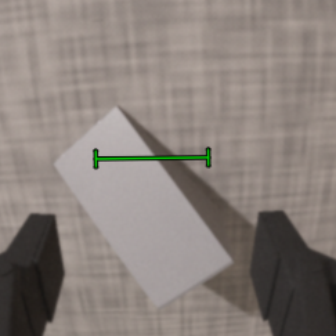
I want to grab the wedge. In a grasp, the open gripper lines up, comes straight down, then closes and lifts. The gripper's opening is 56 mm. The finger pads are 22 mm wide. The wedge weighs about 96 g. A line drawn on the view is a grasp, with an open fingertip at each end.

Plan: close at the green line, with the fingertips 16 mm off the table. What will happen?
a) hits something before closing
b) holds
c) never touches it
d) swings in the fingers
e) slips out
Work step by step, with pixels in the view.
Open fingertips: [95, 158] and [208, 157]
Way in: clear.
The fingers overlap it by 10 mm from their tips.
They meet a corner or a slope.
That's too steep for friction to hold.
Answer: e
